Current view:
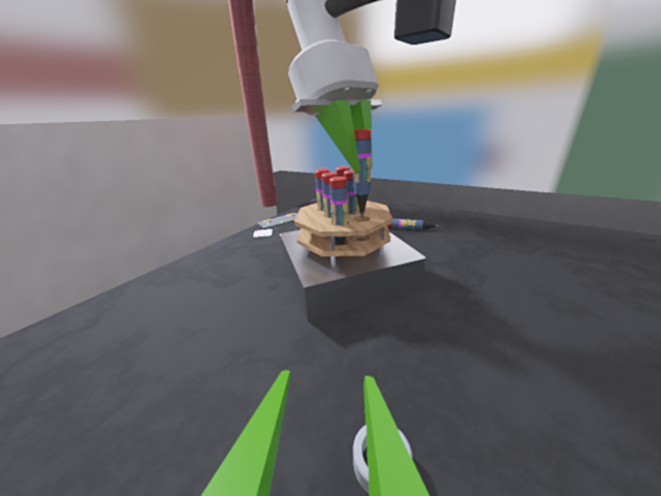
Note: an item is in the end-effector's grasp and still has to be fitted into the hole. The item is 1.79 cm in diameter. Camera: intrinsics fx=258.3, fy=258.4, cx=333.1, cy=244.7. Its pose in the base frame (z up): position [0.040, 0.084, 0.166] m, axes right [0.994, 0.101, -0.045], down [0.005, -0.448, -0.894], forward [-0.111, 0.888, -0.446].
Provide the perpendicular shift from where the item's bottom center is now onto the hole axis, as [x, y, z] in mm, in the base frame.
[-0.5, 0.4, 0.0]

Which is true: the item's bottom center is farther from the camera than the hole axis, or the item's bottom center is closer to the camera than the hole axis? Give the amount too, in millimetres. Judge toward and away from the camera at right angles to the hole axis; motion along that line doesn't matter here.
Hard to tell from this view: probably between 6.0 mm closer and 8.0 mm farther. A closer look or another angle would help.

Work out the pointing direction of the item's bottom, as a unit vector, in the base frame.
[0.00, 0.00, -1.00]

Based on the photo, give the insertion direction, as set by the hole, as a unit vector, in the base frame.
[0.00, 0.00, -1.00]

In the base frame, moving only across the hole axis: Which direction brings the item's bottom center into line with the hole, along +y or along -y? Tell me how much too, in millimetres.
Hard to tell from this view: somewhere between 12.0 mm -y and 2.0 mm +y. A closer look or another angle would help.

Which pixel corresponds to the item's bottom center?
(362, 217)

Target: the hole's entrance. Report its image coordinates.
(361, 218)

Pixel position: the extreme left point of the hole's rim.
(353, 218)

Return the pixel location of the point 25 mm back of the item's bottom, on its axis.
(362, 196)

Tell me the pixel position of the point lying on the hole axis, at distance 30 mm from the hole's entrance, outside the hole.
(361, 193)

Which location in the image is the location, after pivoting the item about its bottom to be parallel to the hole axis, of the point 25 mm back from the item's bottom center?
(362, 196)

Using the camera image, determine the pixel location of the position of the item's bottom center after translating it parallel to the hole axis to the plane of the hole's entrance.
(362, 218)
